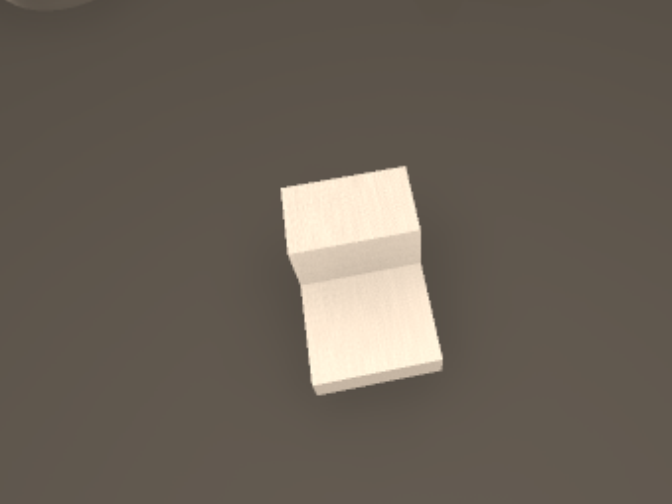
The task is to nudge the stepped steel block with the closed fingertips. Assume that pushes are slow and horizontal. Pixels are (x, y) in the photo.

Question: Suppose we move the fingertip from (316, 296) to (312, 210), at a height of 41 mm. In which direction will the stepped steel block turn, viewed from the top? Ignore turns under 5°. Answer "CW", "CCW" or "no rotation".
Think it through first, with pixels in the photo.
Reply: In the photo, it goes mostly up.
The center of mass is at (359, 263). Projected to the push's height, it's at (354, 239).
The push's line passes left of the center of mass.
Pushing up, left of the center of mass, turns it clockwise.
Answer: CW
